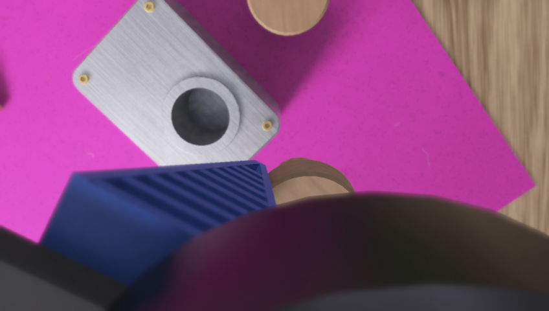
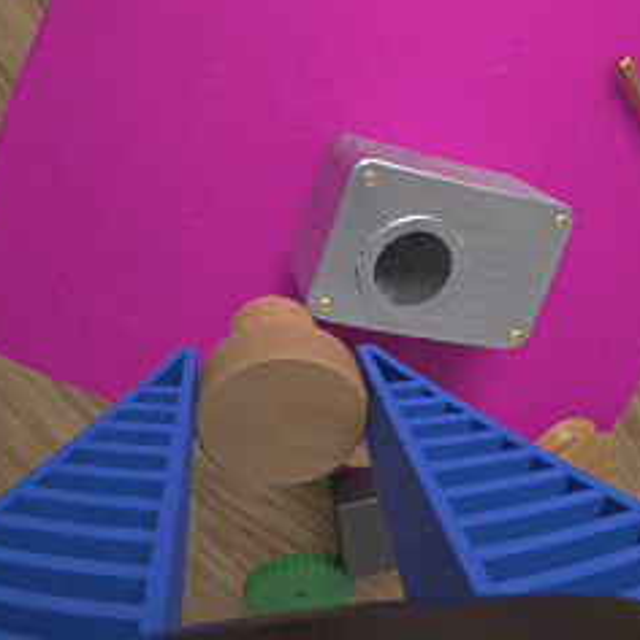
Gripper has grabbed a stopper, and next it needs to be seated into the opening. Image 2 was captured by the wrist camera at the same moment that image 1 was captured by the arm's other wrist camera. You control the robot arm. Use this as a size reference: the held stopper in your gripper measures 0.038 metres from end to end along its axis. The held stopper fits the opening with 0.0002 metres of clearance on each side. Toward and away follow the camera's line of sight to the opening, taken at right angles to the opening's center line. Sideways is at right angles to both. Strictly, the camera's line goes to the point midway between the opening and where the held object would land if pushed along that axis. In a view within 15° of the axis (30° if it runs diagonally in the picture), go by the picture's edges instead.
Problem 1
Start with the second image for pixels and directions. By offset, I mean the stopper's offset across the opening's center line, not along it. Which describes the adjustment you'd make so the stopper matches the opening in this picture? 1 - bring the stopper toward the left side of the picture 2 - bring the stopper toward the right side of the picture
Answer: 2

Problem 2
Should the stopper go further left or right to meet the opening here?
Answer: right

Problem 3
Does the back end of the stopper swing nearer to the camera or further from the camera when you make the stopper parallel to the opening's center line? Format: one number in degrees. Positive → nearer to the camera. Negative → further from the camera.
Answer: -1

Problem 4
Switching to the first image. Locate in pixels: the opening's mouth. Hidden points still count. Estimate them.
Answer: (200, 117)

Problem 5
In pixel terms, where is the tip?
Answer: (298, 185)

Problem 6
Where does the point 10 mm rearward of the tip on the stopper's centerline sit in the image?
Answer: (300, 194)

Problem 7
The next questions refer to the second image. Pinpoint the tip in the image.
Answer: (271, 333)

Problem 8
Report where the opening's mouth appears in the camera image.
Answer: (413, 269)

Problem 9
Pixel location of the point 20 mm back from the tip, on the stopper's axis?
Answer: (276, 376)

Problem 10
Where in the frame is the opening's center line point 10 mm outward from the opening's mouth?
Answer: (424, 282)

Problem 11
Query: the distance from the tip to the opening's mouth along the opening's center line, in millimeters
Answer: 29.7 mm

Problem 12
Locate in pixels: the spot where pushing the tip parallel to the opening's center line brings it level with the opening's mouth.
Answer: (261, 284)

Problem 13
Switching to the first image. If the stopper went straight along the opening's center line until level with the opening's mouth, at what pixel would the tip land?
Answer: (295, 163)

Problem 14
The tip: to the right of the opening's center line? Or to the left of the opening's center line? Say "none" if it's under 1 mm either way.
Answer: right

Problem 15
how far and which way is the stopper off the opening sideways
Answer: 38.8 mm right

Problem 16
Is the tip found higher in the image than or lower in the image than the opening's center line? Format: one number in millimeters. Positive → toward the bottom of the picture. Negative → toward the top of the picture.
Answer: 19.3

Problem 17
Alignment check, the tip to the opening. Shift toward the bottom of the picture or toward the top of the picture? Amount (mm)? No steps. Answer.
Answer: up, 19.3 mm
